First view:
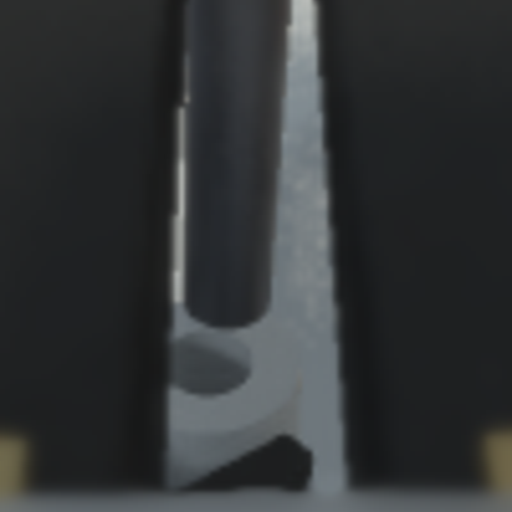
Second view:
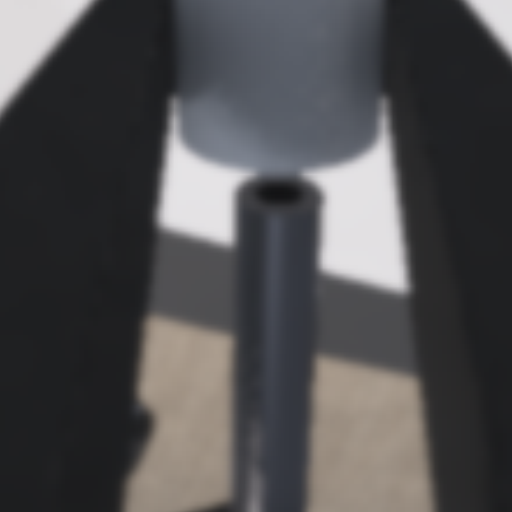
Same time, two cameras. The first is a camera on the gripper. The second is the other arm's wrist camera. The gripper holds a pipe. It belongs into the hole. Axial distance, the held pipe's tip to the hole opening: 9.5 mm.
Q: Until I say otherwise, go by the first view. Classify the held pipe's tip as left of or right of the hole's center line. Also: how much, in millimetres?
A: 2 mm right
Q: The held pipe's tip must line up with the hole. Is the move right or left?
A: Left
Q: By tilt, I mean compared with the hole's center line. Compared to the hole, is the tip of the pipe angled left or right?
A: Left.
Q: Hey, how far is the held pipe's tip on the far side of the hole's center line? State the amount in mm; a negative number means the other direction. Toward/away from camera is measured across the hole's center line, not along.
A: 2
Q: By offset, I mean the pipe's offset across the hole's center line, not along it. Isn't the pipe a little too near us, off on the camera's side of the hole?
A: No
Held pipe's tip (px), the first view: [226, 298]
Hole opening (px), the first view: [208, 362]
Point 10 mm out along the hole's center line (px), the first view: [205, 308]
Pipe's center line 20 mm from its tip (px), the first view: [231, 175]
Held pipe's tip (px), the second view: [279, 193]
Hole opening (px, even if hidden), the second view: [279, 131]
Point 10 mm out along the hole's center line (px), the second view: [279, 209]
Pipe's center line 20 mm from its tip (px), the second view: [274, 331]
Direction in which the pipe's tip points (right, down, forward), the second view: [0.03, -0.93, -0.38]
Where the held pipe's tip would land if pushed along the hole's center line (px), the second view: [279, 120]
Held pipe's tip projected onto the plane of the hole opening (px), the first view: [227, 350]
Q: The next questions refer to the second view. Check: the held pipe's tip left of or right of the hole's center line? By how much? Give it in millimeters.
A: 0 mm
